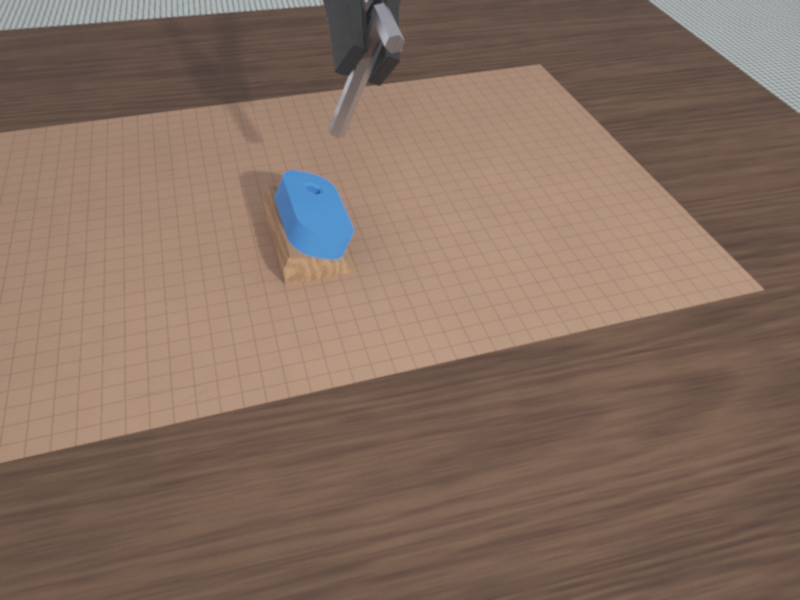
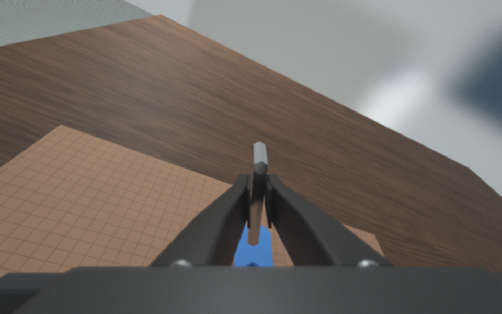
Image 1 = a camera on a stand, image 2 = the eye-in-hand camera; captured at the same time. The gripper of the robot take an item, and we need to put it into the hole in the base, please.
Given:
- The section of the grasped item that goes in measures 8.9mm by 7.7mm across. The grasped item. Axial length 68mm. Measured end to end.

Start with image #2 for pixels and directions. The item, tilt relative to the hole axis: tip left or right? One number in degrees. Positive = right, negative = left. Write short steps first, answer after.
Tip at (252, 242)
50 mm back along its center line: (258, 182)
If it were straight, that would be at (253, 189)
The difference has a component of 5.4 px right
At about 1.67 px/mm, that's 5.4 / 1.67 = 3.2 mm
Its rear end leans asin(3.2 / 50) = 4° that way, so its tip points left
Final answer: -4
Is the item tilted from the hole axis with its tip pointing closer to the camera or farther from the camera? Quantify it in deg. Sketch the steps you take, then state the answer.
If it were straight, the item would be seen about 36° from end-on
It's seen about 43° from end-on
Its rear end leans 43 - 36 = 7° farther from the camera, so its tip points closer to the camera
Final answer: closer, 7 deg
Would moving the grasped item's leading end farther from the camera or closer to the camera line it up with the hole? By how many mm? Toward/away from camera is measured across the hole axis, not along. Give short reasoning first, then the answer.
Image #2: tip at (252, 242), hole at (252, 268)
Image #1: tip at (336, 133), hole at (313, 188)
Let g be the gap along the axis, d the offset away from image #2's camera, and s the offset to the right in image #2
s ≈ 0.1 mm
In image #2 it looks 16.9 mm out along the axis: 0.5 g + 0.86 d = 16.9
In image #1 it looks 29.8 mm out along the axis: 0.89 g - 0.43 d - 0.18 s = 29.8
Solving: g = 33.6 mm, d = 0.1 mm
Final answer: closer, 0.1 mm
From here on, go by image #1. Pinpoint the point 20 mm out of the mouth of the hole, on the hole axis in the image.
(326, 156)
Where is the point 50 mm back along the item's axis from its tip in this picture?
(371, 44)
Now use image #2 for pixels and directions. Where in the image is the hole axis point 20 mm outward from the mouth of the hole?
(252, 253)
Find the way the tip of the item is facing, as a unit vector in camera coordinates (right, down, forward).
[-0.07, 0.88, 0.47]
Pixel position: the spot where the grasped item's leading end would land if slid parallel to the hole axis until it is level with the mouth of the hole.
(252, 268)
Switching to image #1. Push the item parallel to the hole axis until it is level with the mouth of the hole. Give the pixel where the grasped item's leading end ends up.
(313, 188)
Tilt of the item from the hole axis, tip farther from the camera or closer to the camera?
farther
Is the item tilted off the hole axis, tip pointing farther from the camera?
yes
